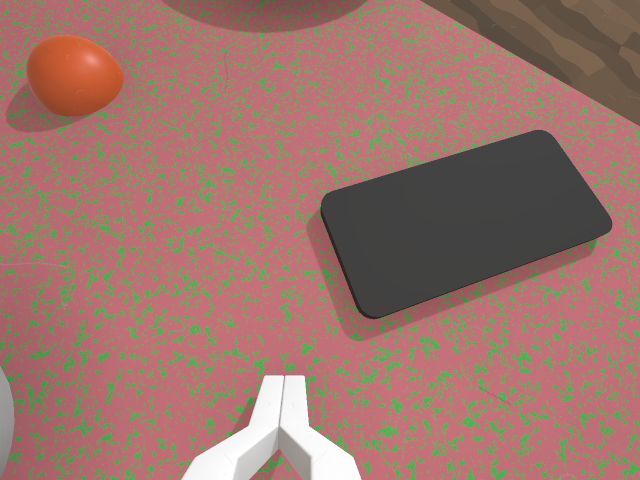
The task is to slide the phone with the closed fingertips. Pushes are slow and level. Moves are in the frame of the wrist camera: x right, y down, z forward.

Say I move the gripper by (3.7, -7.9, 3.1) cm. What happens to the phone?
It slides, and turns clockwise by about 20° (seen from above).
